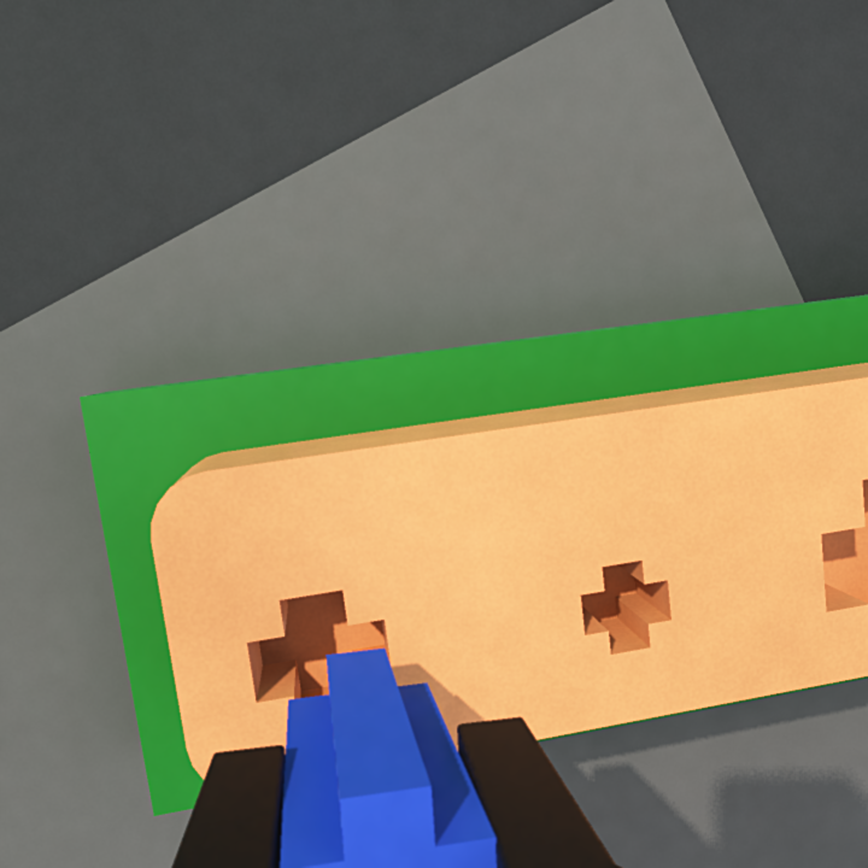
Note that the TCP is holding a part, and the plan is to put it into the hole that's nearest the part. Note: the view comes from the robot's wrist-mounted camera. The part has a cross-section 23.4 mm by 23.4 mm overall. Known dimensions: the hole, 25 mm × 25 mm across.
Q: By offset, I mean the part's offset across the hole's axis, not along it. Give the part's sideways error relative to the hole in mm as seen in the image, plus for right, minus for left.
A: +6.2 mm
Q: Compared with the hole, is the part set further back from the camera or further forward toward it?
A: Further back
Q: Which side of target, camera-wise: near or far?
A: Far.
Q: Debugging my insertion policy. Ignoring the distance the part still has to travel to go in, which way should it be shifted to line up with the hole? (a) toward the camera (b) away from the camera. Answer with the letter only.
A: a
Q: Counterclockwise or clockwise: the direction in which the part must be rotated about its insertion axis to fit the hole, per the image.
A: counterclockwise
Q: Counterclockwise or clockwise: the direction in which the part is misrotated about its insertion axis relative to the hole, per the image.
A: clockwise
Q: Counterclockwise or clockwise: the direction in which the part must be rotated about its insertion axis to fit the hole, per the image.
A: counterclockwise
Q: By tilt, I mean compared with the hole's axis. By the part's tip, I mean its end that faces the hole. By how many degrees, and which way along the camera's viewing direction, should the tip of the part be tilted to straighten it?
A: 4° toward the camera
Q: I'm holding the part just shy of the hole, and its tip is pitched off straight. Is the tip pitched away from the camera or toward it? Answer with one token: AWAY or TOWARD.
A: AWAY
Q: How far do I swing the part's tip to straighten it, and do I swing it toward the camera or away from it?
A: 4°, toward the camera
